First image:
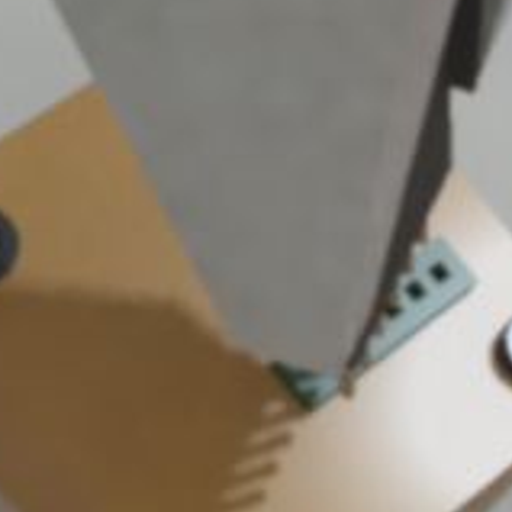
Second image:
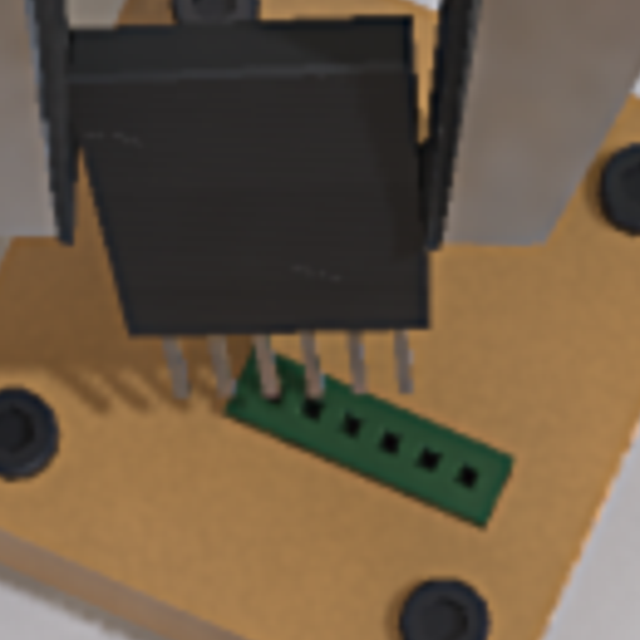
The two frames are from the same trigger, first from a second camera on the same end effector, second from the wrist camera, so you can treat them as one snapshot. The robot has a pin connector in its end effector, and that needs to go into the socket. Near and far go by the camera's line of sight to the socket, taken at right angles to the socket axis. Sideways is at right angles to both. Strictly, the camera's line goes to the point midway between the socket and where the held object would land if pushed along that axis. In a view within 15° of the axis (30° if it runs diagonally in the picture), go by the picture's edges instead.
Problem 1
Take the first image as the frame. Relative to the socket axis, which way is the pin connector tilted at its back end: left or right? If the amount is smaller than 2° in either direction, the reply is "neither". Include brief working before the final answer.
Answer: Bottom at (385,316)
10 mm back along its center line: (377,233)
If it were straight, that would be at (433,247)
The difference has a component of 54.6 px left
At about 16.06 px/mm, that's 54.6 / 16.06 = 3.4 mm
Its back end leans asin(3.4 / 10) = 20° that way, so its bottom points right
Answer: left
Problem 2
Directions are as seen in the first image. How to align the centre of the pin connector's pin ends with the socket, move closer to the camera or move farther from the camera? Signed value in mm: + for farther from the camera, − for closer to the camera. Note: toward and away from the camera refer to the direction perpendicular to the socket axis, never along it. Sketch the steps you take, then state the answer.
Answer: The first image: bottom at (385,316), socket at (378,318)
The second image: bottom at (293,390), socket at (369,433)
Let g be the gap along the axis, d the offset away from the first image's camera, and s the offset to the right in the first image
s ≈ 0.3 mm
In the first image it looks 0.4 mm out along the axis: 0.52 g + 0.86 d = 0.4
In the second image it looks -4.2 mm across the axis (right is positive): 0.98 d - 0.19 s = -4.2
Solving: g = 7.8 mm, d = -4.2 mm
Answer: 4.2
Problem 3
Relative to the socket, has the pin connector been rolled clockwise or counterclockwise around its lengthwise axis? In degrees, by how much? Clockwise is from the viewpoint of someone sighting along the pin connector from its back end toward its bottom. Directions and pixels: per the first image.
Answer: counterclockwise, 23°
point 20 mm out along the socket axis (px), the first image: (473,180)
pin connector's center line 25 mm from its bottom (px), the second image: (239,58)
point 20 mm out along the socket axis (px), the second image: (365,324)
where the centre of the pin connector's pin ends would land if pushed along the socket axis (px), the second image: (299,428)
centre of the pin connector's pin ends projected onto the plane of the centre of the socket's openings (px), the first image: (353,362)
